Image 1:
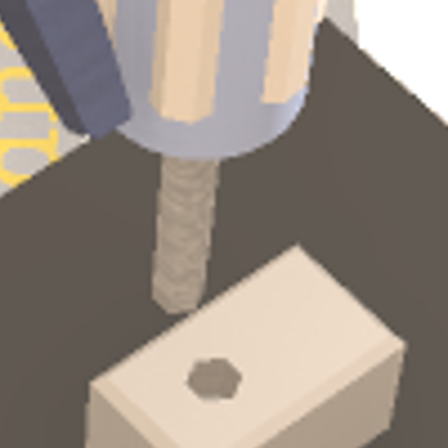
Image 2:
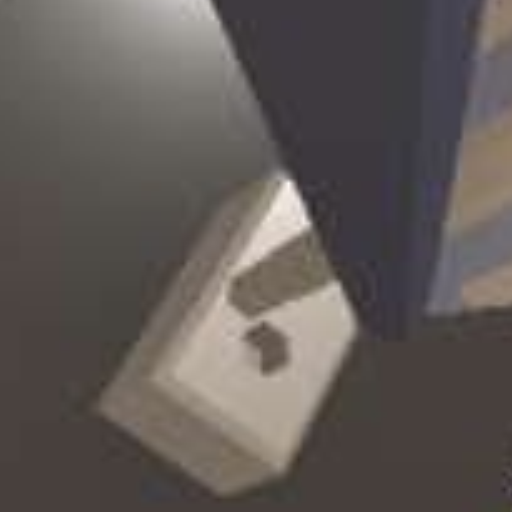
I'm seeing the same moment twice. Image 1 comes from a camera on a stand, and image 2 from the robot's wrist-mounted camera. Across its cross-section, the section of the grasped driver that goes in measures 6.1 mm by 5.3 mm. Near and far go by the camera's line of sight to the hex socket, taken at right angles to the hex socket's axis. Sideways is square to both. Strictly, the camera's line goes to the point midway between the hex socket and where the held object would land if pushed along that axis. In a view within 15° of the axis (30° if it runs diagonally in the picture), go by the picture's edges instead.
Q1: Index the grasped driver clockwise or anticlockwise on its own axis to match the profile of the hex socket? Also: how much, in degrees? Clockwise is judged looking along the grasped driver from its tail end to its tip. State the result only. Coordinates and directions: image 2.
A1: 1° anticlockwise
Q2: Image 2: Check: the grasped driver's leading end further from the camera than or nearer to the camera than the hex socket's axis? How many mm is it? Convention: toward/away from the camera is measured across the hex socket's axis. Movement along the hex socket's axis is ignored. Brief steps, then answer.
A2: Image 2: tip at (249, 295), hex socket at (265, 348)
Image 1: tip at (177, 296), hex socket at (214, 379)
Let g be the gap along the axis, d the offset away from image 2's camera, and s the offset downward in image 2
s ≈ -6.2 mm
In image 2 it looks 1.1 mm out along the axis: 0.5 g + 0.87 d + 0.03 s = 1.1
In image 1 it looks -5.3 mm across the axis (right is positive): 0.95 d + 0.31 s = -5.3
Solving: g = 8.8 mm, d = -3.6 mm
Final answer: 3.6 mm nearer
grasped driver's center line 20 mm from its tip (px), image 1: (188, 182)
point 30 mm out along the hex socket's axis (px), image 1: (233, 213)
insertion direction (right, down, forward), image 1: [0.00, 0.47, 0.88]
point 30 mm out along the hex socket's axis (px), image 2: (397, 282)
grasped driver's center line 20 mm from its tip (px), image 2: (336, 245)
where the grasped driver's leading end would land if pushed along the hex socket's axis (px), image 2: (216, 314)
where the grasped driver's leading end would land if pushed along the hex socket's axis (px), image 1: (173, 342)
